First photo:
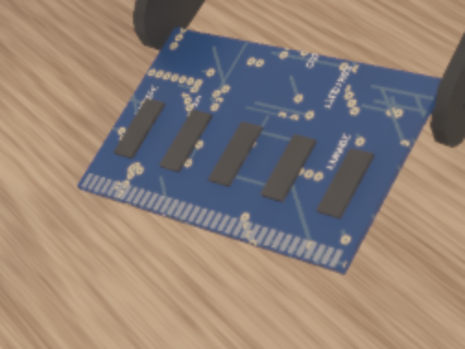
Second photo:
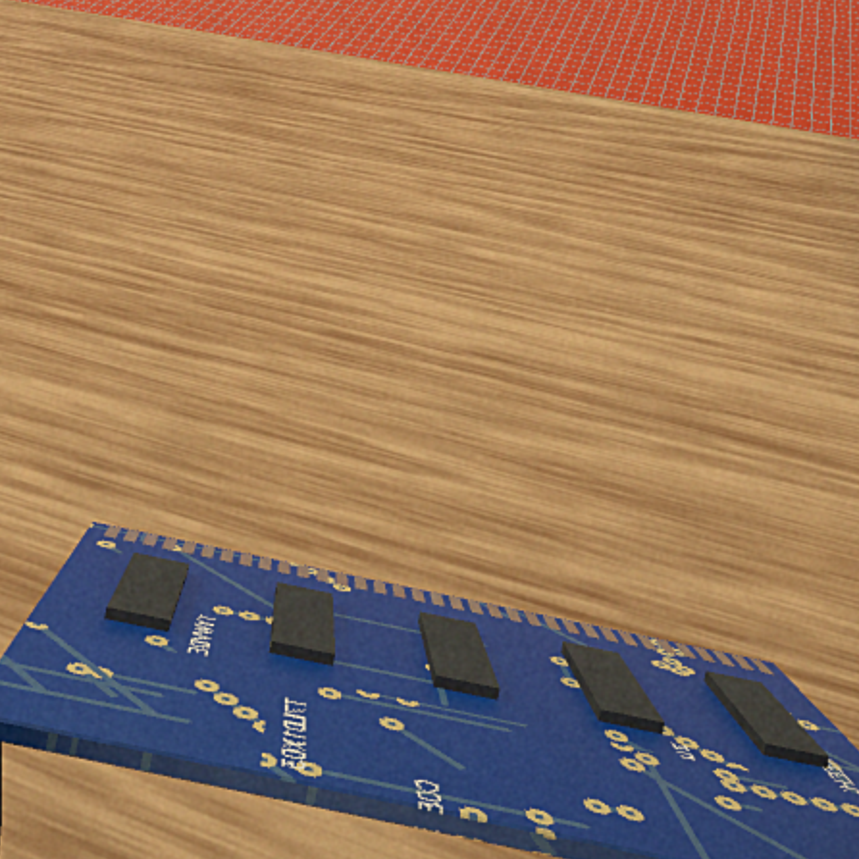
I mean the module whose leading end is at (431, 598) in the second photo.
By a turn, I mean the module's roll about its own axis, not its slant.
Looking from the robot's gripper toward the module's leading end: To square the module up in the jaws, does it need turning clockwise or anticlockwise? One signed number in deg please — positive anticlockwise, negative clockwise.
12

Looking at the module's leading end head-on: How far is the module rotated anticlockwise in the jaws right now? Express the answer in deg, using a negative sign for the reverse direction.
12

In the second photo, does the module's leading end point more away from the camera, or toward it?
away

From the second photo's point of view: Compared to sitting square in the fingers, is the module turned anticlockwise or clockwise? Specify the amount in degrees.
12 degrees clockwise

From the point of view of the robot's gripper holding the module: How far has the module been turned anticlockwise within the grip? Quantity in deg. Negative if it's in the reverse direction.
-12
